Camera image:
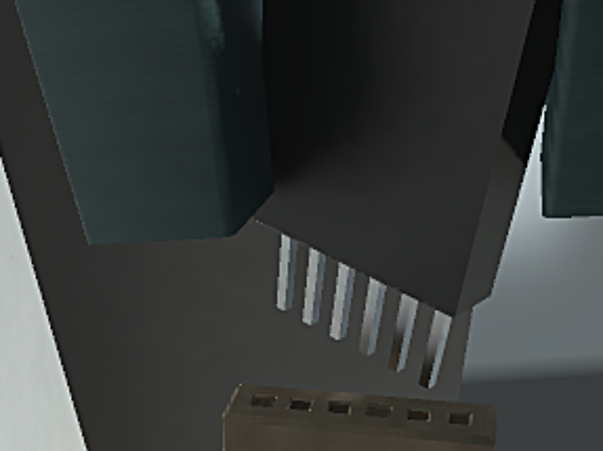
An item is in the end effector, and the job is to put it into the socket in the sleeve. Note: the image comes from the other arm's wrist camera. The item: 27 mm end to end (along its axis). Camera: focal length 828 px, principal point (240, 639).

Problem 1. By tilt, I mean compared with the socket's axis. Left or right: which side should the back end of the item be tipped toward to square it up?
Left

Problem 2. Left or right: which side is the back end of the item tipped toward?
Right

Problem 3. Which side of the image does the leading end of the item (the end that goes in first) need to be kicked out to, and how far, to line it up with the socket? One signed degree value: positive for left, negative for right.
-5°

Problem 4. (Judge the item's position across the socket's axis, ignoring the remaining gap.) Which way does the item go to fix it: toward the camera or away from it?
Toward the camera, 5.6 mm.

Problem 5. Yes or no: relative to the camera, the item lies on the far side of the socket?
Yes

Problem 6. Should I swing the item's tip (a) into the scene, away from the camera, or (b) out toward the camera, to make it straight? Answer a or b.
b

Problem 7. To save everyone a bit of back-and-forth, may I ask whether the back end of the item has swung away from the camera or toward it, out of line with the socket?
Toward

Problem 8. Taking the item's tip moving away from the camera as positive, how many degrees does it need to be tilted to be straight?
-5°

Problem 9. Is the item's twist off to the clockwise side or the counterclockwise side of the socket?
clockwise

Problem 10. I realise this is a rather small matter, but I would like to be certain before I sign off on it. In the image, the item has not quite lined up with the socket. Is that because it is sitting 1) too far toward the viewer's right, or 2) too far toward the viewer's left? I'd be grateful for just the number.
2

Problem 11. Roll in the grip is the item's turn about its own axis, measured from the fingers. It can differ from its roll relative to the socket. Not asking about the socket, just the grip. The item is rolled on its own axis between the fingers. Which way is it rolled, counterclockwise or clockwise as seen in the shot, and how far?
Clockwise, 32°

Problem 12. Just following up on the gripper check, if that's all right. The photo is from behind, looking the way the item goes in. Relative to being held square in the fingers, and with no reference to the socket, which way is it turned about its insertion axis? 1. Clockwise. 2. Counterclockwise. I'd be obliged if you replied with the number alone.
1
